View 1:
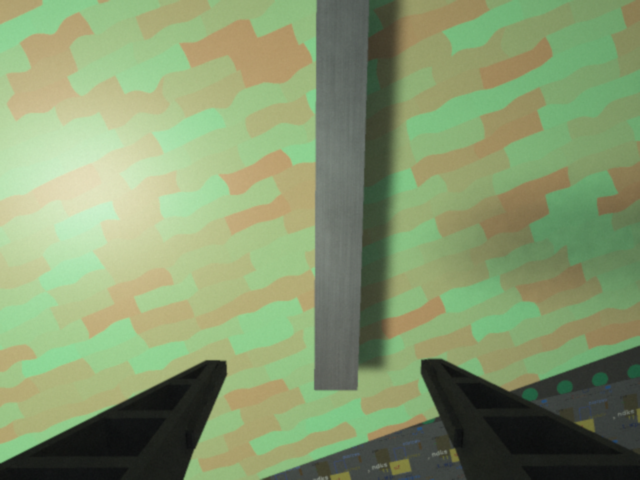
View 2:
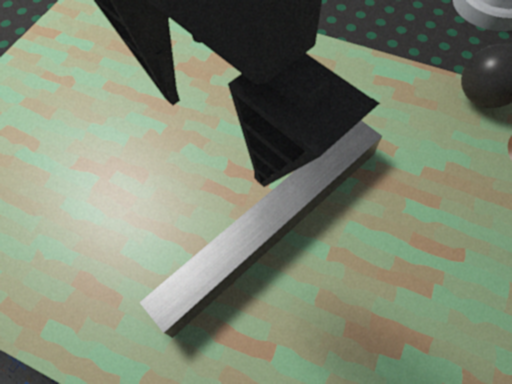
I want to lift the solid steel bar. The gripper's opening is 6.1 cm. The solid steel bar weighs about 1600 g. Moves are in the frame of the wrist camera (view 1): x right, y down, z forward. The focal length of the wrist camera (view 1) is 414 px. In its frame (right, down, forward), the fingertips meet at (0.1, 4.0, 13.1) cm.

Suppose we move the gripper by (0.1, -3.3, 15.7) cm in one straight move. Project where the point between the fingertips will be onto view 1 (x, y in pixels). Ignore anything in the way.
(322, 249)

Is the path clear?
No

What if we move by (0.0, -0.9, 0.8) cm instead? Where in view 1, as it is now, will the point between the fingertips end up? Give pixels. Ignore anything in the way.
(323, 333)

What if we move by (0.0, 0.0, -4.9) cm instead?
(325, 443)

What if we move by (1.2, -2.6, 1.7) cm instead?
(356, 280)

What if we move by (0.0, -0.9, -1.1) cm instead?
(324, 347)

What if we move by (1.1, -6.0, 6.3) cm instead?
(345, 197)

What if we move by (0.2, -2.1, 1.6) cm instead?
(328, 292)

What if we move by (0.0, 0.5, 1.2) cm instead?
(323, 371)
